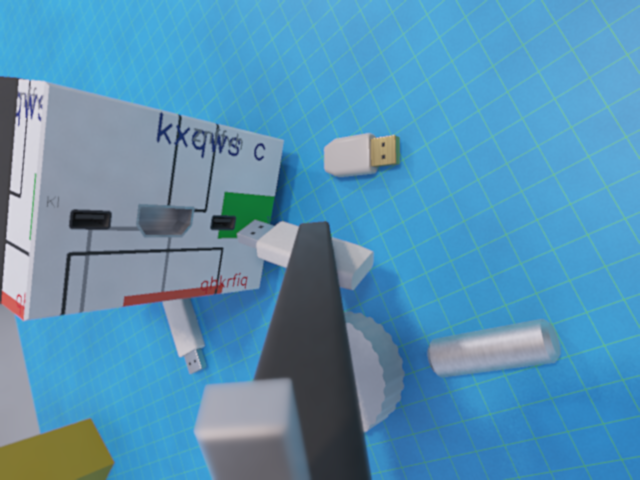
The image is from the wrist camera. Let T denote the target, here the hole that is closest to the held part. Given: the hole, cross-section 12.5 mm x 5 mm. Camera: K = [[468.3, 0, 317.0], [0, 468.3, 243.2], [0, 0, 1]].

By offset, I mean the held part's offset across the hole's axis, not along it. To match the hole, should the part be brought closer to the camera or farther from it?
Farther
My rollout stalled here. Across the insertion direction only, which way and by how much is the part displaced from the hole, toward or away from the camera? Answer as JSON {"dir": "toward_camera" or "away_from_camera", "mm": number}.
{"dir": "toward_camera", "mm": 2}
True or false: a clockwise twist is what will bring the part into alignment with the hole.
True
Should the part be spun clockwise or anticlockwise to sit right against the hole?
clockwise
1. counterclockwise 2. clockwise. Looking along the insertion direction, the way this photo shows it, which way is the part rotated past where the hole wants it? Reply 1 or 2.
1
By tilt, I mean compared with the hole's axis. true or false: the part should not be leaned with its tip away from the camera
false
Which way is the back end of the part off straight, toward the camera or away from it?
Away from the camera, by 9°.
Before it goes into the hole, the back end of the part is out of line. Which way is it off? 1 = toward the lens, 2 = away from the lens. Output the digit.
2
